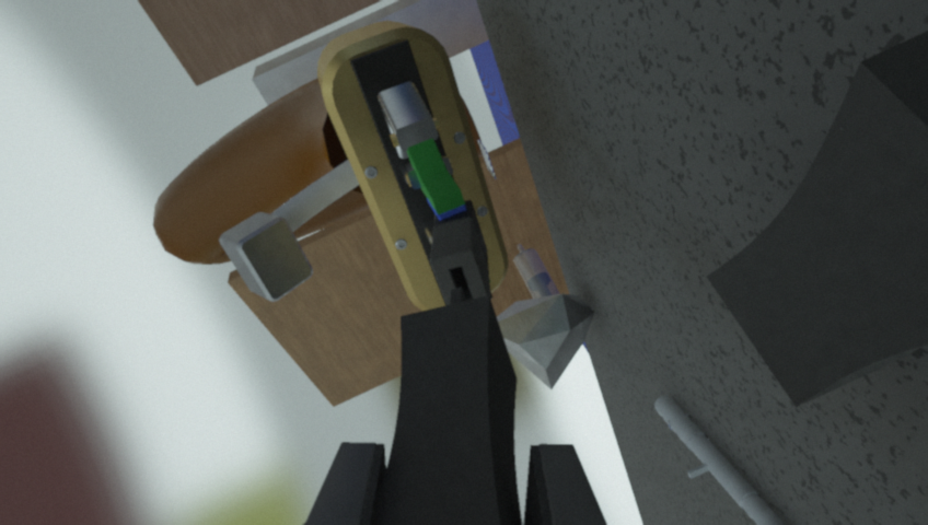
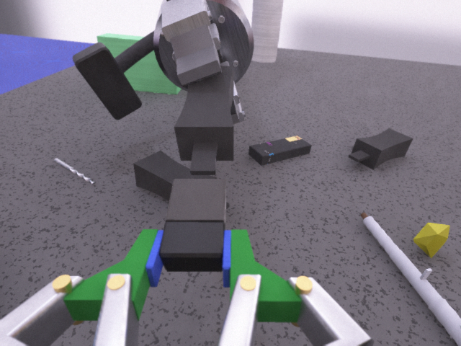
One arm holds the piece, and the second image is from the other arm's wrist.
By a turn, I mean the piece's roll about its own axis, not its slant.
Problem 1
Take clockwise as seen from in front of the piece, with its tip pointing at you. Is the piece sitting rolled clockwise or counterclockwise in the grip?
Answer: clockwise
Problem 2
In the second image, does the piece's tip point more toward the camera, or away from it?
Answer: toward
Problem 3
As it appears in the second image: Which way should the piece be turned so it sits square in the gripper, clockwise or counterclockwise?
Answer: counterclockwise
